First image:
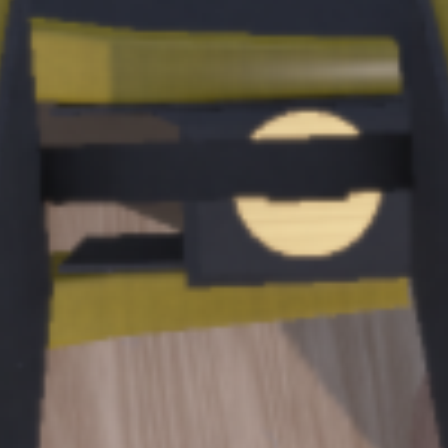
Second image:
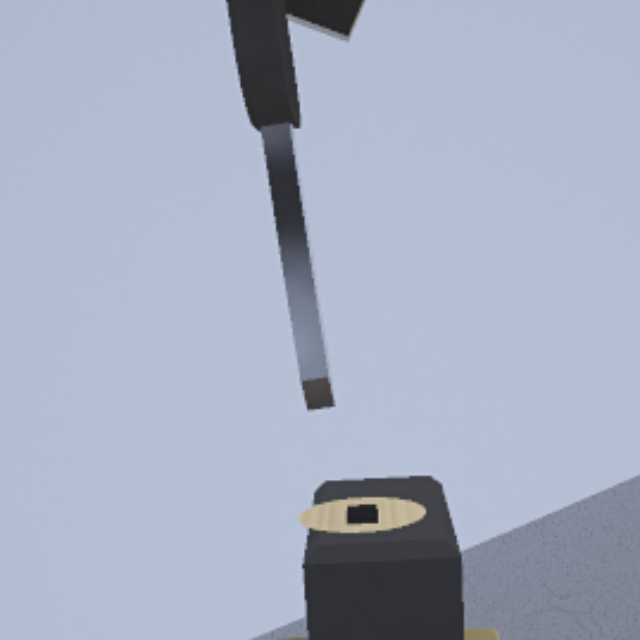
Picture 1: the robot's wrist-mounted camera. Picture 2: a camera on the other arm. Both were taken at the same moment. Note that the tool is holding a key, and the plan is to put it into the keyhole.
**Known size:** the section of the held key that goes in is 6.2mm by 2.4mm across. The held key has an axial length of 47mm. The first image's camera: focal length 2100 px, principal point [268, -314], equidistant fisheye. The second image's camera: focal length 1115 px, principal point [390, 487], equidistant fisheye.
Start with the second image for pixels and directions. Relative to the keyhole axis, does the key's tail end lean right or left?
left
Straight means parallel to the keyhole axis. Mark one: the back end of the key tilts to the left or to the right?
left
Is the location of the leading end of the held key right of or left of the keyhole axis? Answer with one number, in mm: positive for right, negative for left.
-3.1
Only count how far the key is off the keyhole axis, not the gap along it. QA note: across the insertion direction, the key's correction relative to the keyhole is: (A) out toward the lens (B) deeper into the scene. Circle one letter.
B
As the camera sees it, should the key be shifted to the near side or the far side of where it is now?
the far side
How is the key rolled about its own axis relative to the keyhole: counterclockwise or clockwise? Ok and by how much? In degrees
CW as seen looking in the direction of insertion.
0 degrees
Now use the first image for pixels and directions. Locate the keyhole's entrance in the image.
[307, 184]
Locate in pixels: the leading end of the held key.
[226, 167]
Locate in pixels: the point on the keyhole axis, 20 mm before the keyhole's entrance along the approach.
[318, 213]
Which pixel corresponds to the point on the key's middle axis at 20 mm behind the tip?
[226, 168]
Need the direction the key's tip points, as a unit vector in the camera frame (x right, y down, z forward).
[-0.02, 0.22, 0.97]
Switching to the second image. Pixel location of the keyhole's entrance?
[362, 514]
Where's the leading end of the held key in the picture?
[321, 406]
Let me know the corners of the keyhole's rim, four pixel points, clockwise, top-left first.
[347, 506], [377, 504], [378, 523], [345, 525]
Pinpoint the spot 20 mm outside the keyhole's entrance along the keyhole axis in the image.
[350, 305]
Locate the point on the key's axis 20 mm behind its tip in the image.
[285, 180]
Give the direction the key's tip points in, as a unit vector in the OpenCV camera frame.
[0.14, 0.96, 0.25]
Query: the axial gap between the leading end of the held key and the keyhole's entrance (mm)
11.8 mm
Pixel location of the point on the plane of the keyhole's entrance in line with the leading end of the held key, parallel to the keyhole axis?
[329, 536]
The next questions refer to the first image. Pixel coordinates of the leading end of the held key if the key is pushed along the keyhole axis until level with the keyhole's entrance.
[226, 153]
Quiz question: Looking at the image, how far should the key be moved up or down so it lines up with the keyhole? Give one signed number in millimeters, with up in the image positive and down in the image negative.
-2.6 mm
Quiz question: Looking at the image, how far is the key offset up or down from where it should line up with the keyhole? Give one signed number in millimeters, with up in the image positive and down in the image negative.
+2.6 mm
